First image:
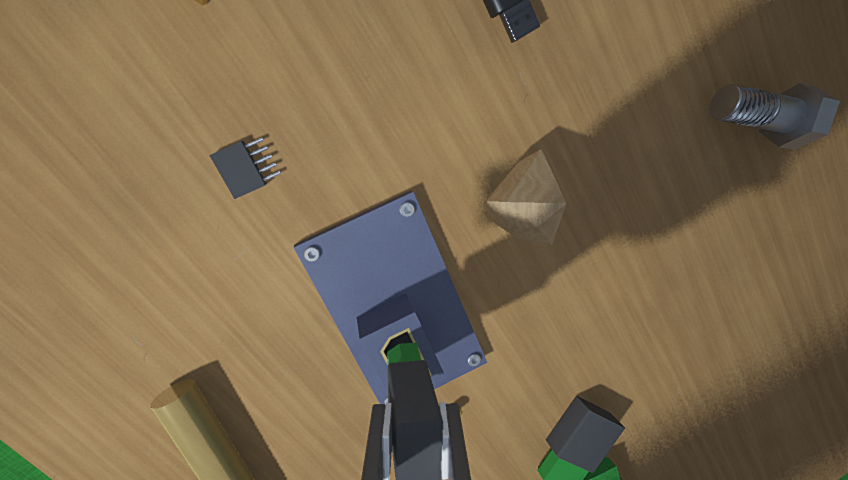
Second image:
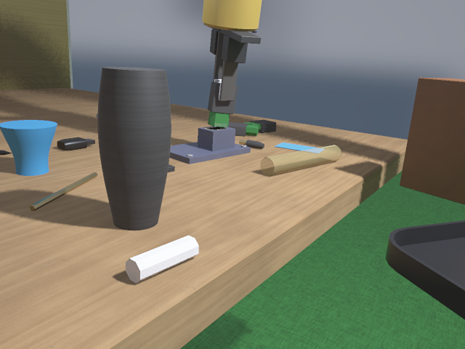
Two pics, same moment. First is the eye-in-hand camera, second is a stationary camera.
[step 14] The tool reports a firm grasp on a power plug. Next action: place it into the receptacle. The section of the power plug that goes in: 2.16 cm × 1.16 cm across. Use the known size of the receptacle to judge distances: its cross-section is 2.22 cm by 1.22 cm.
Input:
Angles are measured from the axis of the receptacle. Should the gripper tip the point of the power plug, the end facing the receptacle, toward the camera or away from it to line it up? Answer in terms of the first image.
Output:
Away from it
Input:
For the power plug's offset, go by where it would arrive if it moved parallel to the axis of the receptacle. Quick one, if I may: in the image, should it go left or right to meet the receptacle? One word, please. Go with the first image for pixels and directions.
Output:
right
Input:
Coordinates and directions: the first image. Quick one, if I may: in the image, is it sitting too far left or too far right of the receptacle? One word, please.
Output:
left
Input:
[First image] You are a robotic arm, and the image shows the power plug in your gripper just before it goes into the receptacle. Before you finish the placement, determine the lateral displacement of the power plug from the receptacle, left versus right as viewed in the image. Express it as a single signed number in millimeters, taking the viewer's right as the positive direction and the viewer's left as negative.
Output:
-1.8 mm
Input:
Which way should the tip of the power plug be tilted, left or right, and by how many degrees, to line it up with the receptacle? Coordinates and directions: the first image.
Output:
Left, 4 degrees
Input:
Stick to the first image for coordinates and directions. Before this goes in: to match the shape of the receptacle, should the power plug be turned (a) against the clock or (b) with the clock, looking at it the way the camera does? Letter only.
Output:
a
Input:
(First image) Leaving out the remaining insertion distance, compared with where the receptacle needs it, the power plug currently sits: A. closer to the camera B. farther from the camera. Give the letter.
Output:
B
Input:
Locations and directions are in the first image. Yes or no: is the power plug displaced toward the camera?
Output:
No
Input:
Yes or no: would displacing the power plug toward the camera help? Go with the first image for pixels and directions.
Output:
Yes
